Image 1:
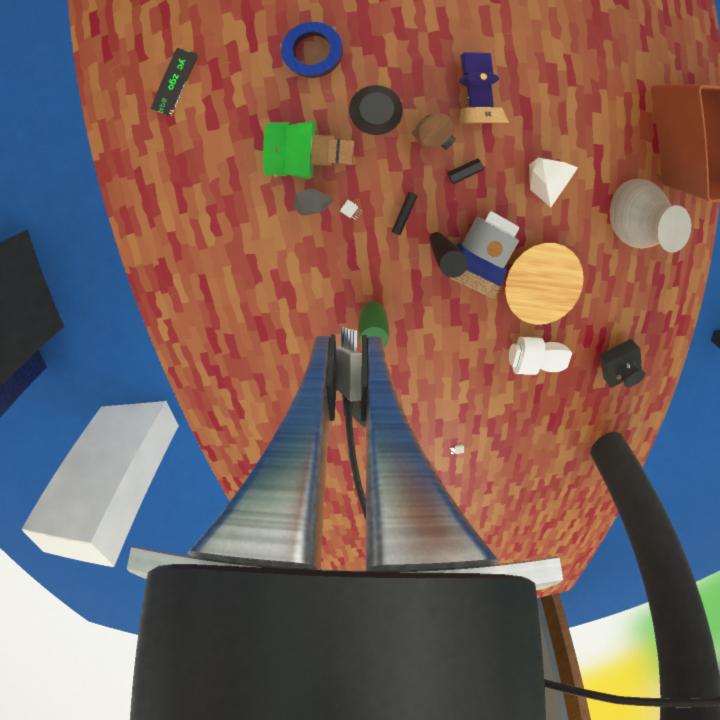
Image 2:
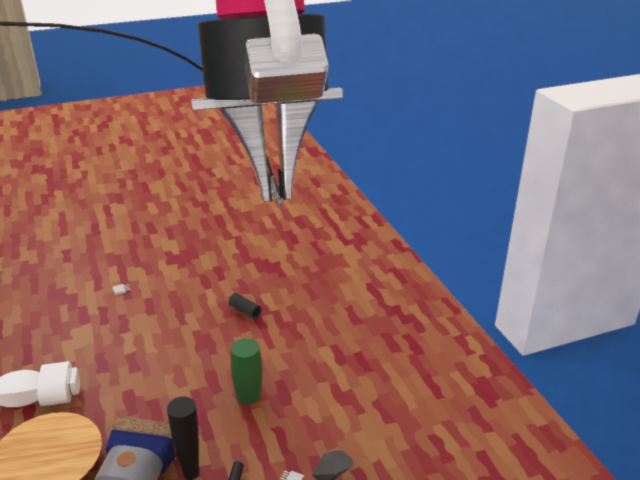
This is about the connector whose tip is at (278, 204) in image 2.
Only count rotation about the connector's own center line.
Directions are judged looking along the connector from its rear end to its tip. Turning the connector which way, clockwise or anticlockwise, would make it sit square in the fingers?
Anticlockwise
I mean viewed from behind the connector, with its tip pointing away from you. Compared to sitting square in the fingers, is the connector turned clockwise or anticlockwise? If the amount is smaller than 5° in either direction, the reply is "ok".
Clockwise
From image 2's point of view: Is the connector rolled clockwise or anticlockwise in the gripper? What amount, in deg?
Anticlockwise, 20°
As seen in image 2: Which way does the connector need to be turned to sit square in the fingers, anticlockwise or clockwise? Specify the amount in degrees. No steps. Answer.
Clockwise, 20°
